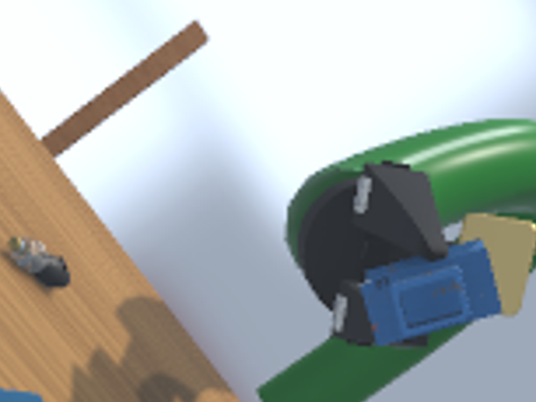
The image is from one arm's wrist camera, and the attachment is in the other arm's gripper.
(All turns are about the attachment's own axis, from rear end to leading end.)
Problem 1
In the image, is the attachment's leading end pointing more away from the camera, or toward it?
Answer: Toward

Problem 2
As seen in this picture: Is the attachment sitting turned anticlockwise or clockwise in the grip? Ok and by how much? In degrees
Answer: Anticlockwise, 27 degrees
